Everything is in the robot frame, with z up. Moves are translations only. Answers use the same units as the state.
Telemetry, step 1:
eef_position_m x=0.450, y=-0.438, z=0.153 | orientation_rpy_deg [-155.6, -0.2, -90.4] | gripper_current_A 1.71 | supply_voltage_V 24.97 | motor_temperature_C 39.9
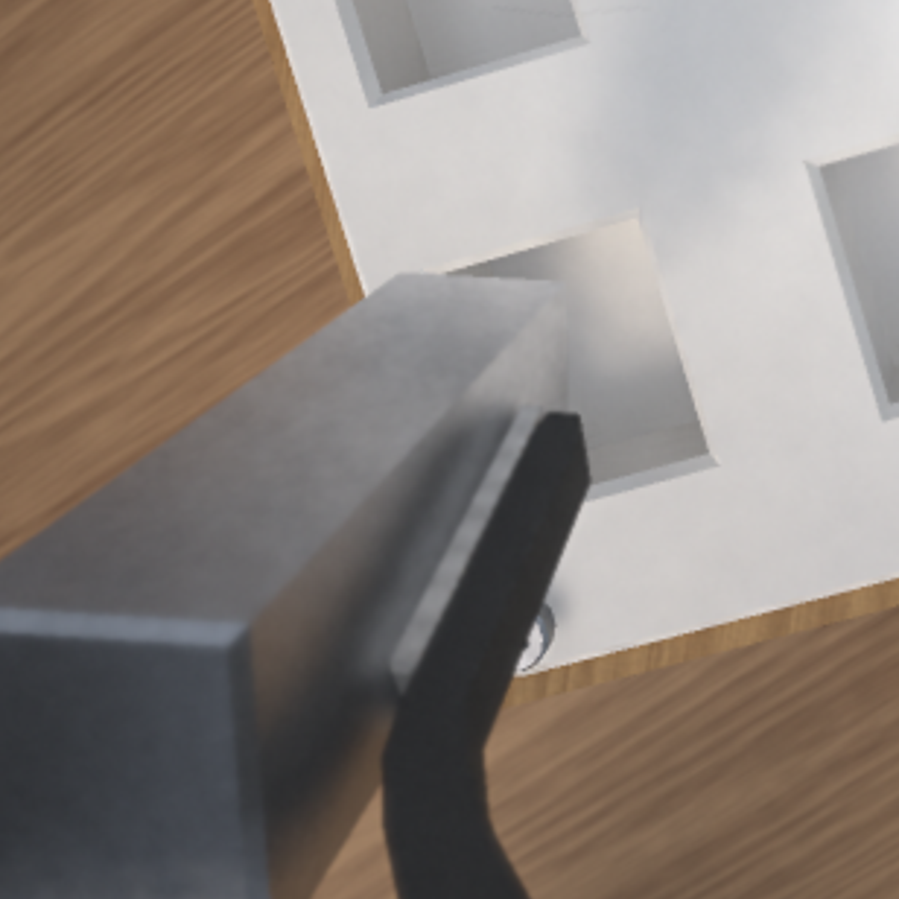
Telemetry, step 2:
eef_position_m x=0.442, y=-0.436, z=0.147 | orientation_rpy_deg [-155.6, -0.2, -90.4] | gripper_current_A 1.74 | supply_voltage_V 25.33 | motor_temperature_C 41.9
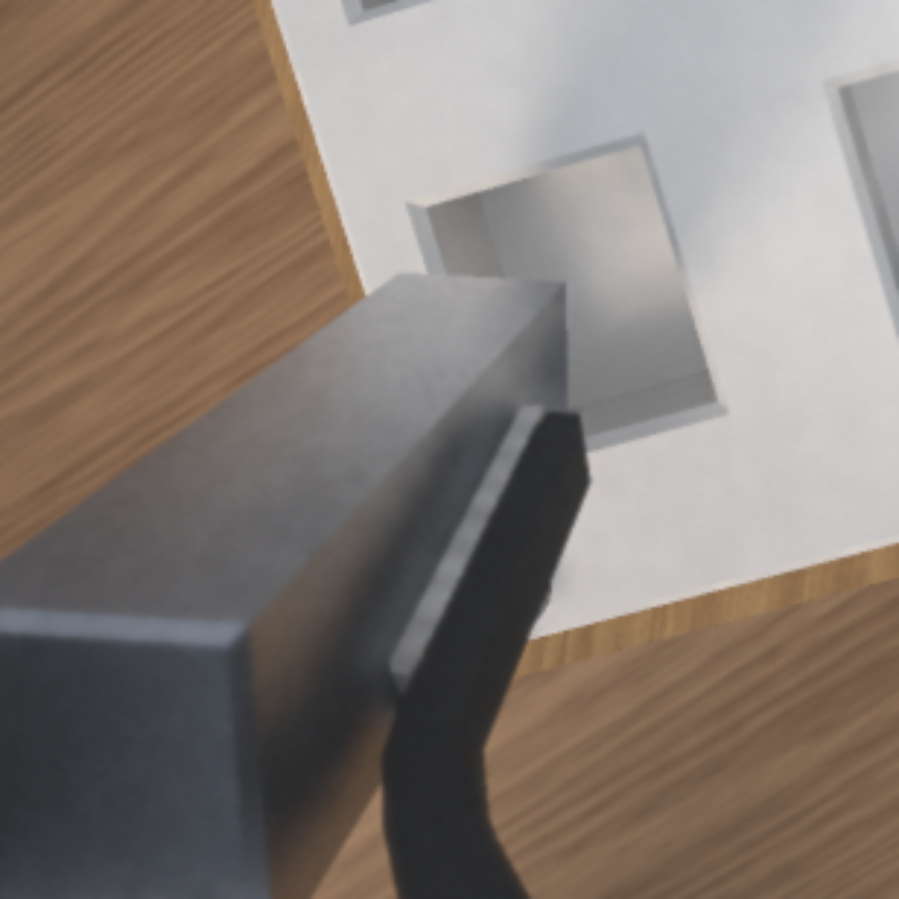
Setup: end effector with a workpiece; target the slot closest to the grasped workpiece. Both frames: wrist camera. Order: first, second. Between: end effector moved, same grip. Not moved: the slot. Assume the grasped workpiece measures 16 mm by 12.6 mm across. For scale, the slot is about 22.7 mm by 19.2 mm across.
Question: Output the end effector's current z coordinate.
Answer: 0.147 m
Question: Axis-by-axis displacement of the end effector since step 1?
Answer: x=-0.008, y=0.002, z=-0.006
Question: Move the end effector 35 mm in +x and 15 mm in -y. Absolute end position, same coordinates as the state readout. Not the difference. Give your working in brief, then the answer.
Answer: Now at x=0.442, y=-0.436, z=0.147
Move by x=0.035, y=-0.015, z=0.000
x: 0.442 + 0.035 = 0.477
y: -0.436 - 0.015 = -0.451
z: 0.147 + 0.000 = 0.147
Final answer: x=0.477, y=-0.451, z=0.147
